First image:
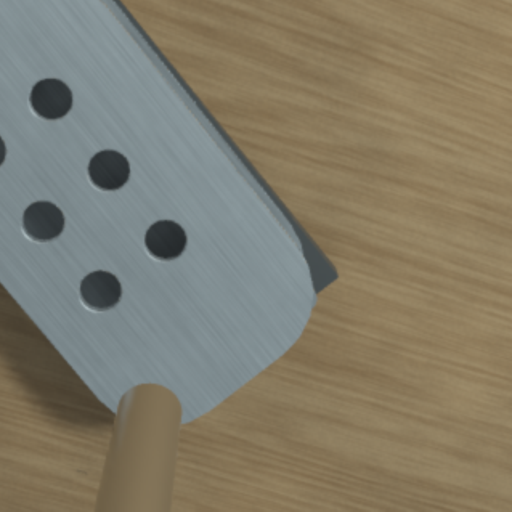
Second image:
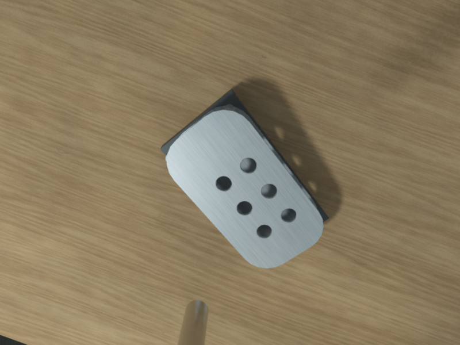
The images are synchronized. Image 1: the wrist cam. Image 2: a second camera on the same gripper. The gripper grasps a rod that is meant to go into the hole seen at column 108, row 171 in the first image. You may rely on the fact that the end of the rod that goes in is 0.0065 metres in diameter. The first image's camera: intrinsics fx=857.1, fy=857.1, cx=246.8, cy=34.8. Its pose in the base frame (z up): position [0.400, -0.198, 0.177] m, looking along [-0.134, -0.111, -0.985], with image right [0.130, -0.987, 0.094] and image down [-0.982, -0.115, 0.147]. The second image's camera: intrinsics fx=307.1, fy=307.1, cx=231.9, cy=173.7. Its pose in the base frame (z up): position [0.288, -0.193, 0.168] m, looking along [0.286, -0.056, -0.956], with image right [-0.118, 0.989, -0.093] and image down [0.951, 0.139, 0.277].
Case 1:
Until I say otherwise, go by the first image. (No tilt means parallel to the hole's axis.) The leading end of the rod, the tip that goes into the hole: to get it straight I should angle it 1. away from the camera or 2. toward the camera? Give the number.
1
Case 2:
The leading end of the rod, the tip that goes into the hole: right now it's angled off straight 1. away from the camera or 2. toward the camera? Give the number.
2
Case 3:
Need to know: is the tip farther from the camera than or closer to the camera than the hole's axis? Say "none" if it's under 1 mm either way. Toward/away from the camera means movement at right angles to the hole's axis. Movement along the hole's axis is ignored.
farther
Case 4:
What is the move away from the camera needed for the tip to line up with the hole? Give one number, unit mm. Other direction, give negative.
-1.9
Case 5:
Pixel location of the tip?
(149, 411)
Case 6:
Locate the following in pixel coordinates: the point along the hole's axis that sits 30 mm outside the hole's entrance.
(85, 218)
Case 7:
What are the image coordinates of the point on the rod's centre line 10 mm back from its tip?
(137, 484)
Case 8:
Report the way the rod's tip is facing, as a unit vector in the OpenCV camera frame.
[0.00, -0.21, 0.98]
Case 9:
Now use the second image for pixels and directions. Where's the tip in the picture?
(197, 310)
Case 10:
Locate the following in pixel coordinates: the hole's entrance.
(244, 208)
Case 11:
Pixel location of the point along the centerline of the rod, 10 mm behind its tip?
(192, 336)
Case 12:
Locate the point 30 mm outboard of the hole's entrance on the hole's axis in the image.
(244, 239)
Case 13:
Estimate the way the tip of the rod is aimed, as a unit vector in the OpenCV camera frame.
[0.00, -0.21, 0.98]
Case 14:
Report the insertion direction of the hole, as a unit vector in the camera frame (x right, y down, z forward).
[0.04, -0.34, 0.94]
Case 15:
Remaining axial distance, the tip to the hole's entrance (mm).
76.9 mm
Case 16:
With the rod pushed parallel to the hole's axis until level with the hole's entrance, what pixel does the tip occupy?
(219, 197)
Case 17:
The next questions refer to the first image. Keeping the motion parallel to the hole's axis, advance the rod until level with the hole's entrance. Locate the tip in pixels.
(177, 200)
